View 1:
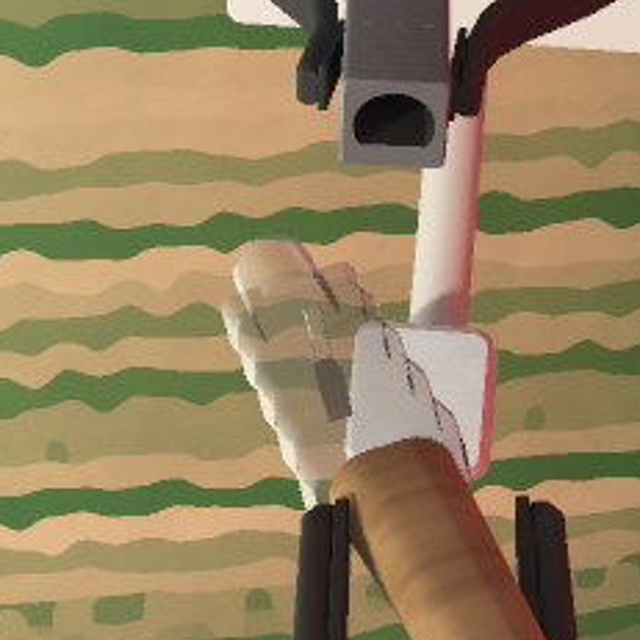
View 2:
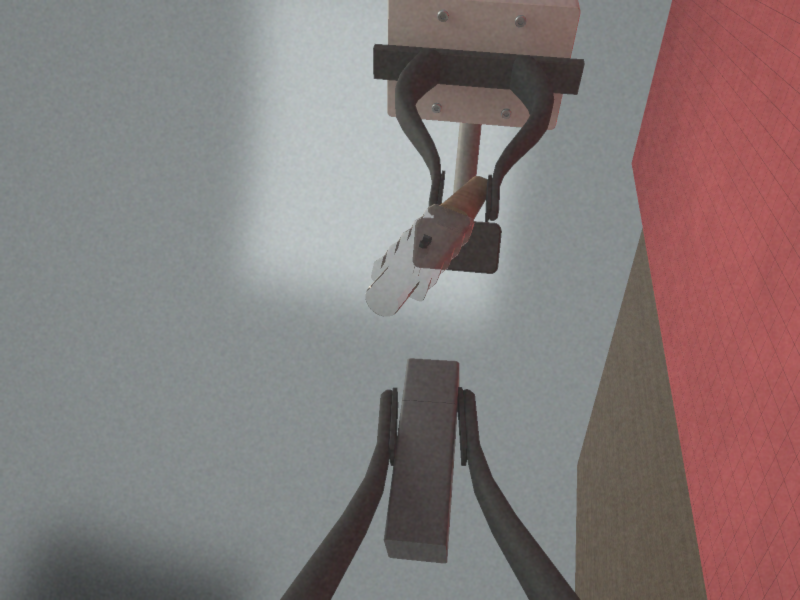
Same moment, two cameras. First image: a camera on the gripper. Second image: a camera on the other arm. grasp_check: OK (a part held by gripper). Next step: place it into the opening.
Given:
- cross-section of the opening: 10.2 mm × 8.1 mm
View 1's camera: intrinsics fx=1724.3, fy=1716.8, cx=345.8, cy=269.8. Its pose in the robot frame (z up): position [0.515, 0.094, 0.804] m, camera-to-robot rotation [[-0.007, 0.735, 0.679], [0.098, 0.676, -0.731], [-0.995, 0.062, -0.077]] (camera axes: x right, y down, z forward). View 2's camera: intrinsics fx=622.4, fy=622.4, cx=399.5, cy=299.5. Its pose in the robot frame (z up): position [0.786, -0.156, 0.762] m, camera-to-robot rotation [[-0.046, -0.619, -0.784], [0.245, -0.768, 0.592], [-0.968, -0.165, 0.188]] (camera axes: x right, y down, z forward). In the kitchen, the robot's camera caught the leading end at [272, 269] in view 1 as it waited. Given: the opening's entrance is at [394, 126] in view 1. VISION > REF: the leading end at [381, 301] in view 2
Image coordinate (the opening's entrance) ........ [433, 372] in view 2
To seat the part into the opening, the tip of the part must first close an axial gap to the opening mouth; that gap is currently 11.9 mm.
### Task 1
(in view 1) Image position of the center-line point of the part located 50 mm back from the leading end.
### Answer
[380, 461]
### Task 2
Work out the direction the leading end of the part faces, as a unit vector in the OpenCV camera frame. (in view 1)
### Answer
[-0.25, -0.38, 0.89]
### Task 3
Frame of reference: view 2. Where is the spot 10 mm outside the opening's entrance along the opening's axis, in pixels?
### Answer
[437, 341]
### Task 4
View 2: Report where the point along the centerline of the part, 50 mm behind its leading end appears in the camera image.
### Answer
[446, 225]
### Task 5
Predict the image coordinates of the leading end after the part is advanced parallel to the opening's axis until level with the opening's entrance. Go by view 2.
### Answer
[375, 339]
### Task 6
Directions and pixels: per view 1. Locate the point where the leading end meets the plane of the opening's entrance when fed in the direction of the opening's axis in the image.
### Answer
[278, 207]
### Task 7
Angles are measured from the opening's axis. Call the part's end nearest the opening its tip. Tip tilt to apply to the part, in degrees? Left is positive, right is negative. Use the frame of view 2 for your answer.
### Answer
-18°
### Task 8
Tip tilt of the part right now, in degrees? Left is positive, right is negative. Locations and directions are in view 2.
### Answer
+18°
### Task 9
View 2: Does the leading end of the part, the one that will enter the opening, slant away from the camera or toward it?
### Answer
toward
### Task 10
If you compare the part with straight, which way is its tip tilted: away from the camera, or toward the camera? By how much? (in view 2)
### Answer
Toward the camera, 18 degrees
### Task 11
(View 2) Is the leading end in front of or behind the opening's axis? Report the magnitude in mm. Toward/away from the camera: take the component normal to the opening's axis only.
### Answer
in front, 12 mm
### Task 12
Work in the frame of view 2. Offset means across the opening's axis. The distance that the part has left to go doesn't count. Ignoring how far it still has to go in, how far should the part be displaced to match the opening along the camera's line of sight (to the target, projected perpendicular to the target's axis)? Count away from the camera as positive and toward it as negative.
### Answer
+12 mm
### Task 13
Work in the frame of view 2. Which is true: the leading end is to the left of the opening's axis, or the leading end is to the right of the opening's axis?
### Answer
left
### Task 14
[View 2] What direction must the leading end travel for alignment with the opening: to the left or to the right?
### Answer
right
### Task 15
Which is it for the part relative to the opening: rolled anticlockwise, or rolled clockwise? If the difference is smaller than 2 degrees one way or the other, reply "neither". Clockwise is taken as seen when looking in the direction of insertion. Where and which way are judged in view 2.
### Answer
anticlockwise
